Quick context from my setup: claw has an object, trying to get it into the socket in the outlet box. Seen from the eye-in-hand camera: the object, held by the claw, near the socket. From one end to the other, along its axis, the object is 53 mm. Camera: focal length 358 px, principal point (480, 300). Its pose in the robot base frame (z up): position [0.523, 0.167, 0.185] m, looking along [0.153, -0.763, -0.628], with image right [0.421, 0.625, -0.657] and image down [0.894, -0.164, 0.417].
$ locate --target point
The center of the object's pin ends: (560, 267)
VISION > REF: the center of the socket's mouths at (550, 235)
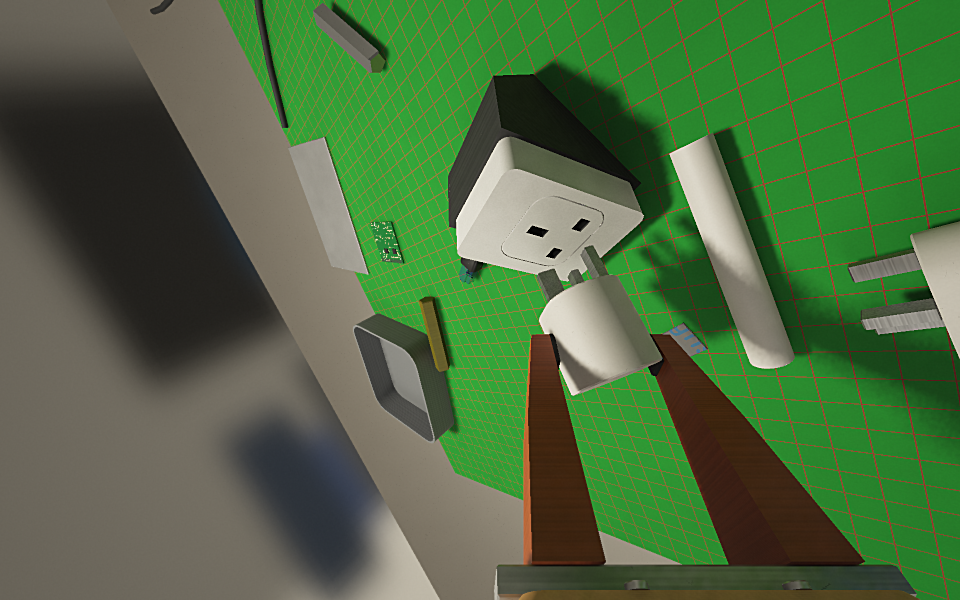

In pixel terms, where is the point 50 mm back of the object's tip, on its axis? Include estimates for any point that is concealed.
(610, 371)
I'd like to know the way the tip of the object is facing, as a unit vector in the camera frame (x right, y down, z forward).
[-0.34, -0.88, 0.35]
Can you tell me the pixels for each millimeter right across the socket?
2.1
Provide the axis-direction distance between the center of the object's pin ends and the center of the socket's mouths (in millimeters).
18.9 mm
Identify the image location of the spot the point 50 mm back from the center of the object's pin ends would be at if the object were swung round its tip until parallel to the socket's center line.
(583, 372)
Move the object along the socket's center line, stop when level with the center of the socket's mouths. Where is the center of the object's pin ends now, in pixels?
(553, 236)
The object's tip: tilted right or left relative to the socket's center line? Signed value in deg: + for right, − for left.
-12
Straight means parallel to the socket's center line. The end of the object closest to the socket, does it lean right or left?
It leans left.
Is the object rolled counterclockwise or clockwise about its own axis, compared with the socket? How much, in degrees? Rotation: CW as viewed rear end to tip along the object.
Counterclockwise, 25 degrees
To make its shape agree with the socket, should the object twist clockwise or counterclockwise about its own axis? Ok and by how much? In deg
Clockwise, 25 degrees
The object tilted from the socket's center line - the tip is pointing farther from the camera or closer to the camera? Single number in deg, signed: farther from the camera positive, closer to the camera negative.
-14
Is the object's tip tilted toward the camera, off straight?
Yes.
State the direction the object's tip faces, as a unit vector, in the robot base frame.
[-0.87, -0.33, -0.36]
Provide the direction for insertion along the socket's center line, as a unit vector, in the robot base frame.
[-0.71, -0.30, -0.64]
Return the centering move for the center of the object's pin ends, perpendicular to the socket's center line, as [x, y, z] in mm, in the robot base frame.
[-0.8, -0.3, 1.0]
